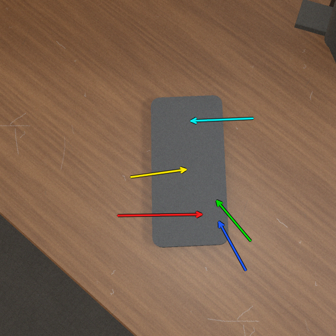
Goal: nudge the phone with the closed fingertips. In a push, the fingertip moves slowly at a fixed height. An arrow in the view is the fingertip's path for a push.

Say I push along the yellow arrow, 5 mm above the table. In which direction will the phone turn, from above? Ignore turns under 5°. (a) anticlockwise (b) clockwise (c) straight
c
